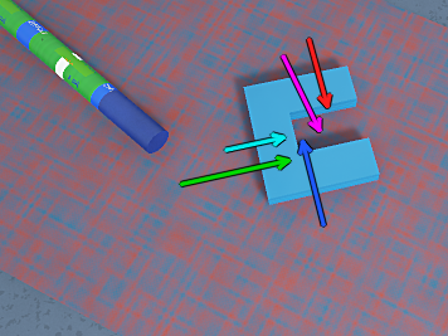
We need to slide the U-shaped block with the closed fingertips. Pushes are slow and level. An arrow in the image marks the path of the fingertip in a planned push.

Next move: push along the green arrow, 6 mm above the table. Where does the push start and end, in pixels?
From [181, 184] to [288, 160]

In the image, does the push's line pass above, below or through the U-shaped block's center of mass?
Below it

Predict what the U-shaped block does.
It slides, and turns counterclockwise by about 15° (seen from above).
